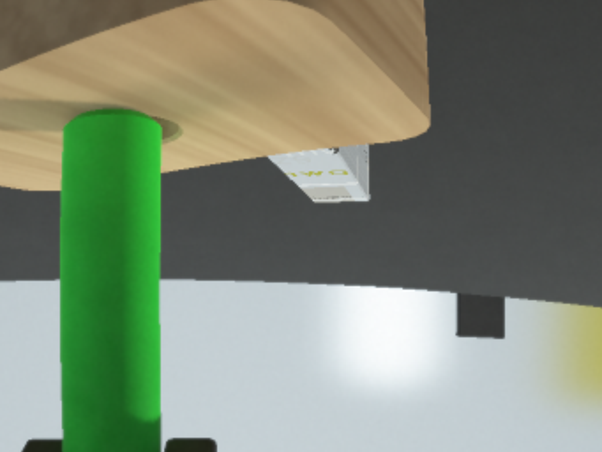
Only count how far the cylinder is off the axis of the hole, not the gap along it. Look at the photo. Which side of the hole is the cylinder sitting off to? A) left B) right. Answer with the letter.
A
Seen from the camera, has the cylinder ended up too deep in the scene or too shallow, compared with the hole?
Too shallow
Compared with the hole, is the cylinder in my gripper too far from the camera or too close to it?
It's too close to the camera.
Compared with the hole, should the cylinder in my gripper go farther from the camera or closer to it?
It should go farther from the camera.
